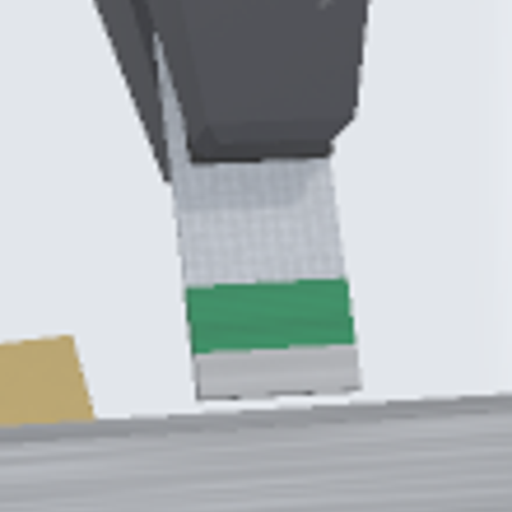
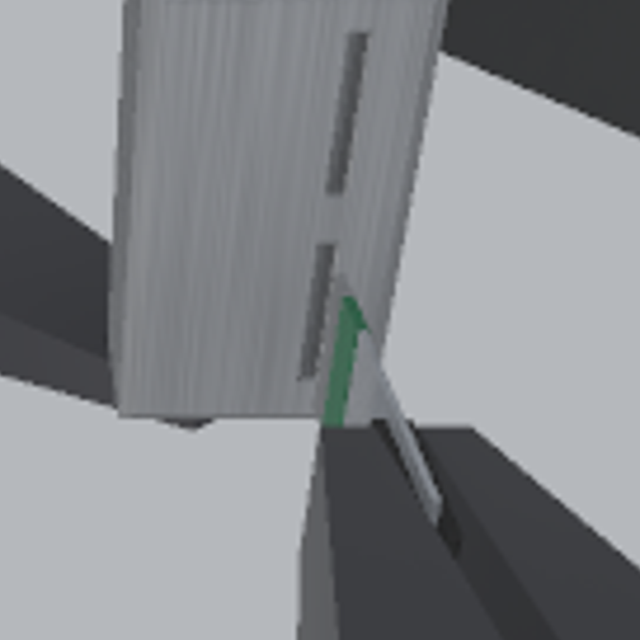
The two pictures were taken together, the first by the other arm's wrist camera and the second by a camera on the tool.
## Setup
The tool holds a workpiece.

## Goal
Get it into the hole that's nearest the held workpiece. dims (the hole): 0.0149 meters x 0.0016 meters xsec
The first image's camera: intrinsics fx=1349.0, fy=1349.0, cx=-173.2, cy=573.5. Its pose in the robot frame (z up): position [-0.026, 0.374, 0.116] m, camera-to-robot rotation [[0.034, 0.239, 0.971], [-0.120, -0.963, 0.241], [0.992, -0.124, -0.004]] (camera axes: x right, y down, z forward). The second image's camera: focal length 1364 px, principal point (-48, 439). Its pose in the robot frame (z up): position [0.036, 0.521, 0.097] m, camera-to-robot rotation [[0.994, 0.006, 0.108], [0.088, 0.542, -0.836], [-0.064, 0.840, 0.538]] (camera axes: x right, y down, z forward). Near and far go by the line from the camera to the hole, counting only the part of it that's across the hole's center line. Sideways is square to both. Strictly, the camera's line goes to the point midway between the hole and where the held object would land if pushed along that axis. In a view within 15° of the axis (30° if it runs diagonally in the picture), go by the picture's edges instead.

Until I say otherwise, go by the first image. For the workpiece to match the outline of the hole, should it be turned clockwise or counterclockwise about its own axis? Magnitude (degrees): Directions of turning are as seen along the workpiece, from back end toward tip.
0°
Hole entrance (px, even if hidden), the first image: (286, 452)
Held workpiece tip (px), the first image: (279, 395)
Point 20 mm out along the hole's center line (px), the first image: (258, 230)
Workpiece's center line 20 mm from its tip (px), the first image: (251, 175)
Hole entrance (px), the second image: (318, 314)
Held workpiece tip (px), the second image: (328, 342)
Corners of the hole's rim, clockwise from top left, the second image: (319, 245), (337, 245), (316, 379), (300, 380)
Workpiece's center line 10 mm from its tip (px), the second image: (350, 400)
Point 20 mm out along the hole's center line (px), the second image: (363, 432)
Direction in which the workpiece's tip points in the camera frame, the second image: [0.03, -0.57, 0.82]
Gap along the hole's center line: 5 mm
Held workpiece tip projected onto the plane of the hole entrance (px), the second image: (318, 314)
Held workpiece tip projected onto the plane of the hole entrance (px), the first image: (286, 452)
